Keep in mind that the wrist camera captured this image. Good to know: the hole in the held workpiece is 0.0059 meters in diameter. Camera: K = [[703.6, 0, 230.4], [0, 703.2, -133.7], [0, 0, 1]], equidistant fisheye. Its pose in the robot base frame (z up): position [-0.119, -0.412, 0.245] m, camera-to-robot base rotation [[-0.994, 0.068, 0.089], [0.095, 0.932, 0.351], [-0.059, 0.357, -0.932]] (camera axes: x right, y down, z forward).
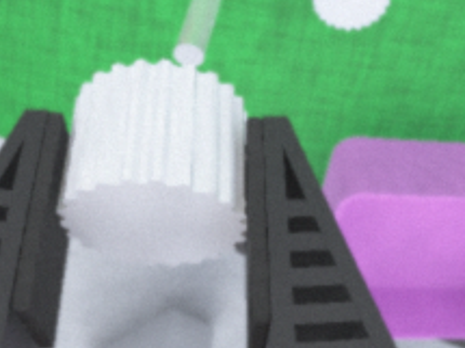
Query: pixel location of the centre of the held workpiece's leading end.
(160, 114)

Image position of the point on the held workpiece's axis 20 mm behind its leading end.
(153, 216)

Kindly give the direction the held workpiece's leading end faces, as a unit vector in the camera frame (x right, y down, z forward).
[-0.01, -0.54, 0.84]

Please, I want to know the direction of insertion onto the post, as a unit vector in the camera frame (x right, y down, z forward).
[0.16, -0.44, 0.88]

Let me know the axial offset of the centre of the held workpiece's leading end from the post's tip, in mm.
14.9 mm

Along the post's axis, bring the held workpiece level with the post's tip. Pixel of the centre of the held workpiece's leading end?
(180, 57)

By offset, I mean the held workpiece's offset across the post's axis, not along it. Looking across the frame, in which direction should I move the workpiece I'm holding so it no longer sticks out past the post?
To the right.

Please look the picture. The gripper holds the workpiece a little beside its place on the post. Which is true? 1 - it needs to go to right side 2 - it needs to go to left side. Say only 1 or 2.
1

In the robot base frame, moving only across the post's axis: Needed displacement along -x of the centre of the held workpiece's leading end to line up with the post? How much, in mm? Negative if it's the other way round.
+1.7

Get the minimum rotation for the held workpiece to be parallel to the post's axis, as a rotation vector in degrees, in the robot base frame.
[7, 9, -2]

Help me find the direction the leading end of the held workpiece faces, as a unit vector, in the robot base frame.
[0.04, -0.21, -0.98]

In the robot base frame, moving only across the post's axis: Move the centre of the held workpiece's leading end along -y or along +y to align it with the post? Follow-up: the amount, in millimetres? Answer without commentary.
-y, 0.6 mm

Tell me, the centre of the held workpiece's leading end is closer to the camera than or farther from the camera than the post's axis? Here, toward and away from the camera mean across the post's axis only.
Farther

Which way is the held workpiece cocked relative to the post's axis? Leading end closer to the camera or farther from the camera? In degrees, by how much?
Closer, 3.6 degrees

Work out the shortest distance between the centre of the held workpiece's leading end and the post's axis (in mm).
1.8 mm
